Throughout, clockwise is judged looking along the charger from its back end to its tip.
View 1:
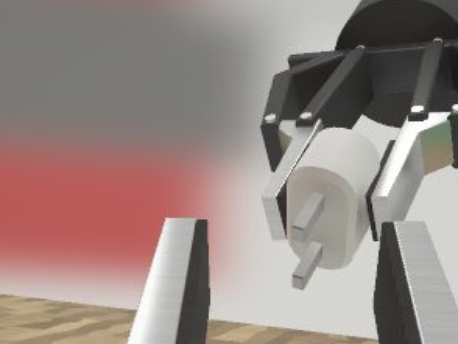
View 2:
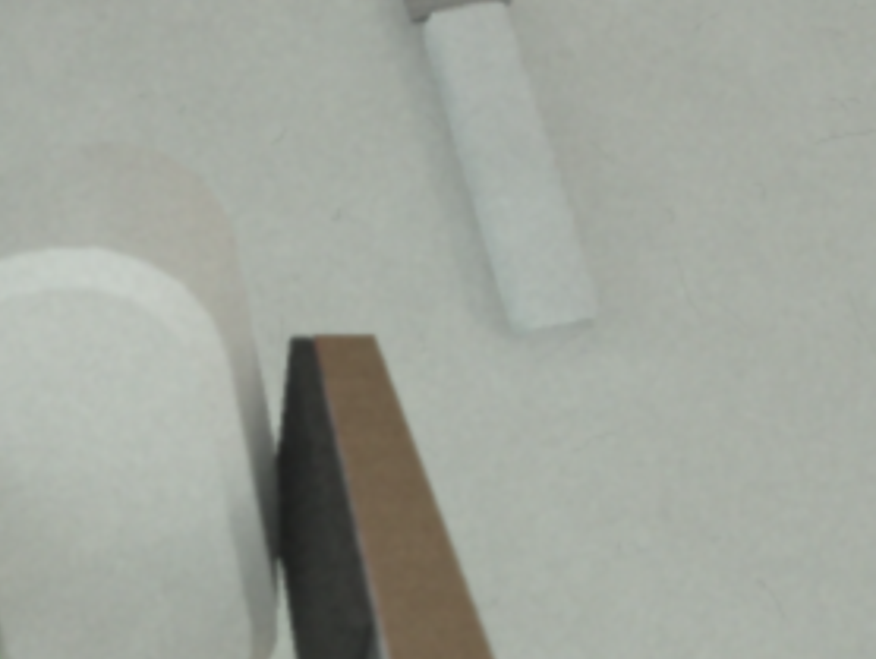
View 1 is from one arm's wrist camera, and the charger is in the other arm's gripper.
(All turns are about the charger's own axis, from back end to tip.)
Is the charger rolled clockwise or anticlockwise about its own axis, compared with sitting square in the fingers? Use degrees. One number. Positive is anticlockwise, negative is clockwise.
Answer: 14
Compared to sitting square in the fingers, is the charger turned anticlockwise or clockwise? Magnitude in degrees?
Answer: 14° anticlockwise
